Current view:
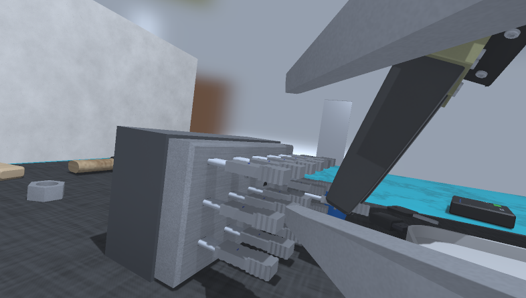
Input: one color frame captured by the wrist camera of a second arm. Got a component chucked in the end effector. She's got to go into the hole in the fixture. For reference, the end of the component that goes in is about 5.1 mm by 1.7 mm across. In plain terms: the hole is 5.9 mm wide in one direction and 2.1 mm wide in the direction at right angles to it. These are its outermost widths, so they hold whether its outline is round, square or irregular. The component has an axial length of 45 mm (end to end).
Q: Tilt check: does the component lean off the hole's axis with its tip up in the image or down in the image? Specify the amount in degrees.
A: 1° up
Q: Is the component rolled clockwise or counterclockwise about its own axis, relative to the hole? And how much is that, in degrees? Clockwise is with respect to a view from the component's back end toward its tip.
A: Hard to tell from this view: probably between 33° clockwise and 22° counterclockwise. A closer look or another angle would help.
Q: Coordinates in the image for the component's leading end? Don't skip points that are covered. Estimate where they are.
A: [287, 190]
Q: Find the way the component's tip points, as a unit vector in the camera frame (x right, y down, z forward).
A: [-0.87, -0.16, 0.47]
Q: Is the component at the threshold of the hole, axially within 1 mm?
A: No
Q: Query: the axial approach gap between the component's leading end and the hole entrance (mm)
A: 16
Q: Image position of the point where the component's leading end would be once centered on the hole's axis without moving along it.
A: [288, 189]
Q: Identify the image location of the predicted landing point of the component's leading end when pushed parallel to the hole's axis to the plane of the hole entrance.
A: [264, 184]
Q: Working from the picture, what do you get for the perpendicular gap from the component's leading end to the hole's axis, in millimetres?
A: 1
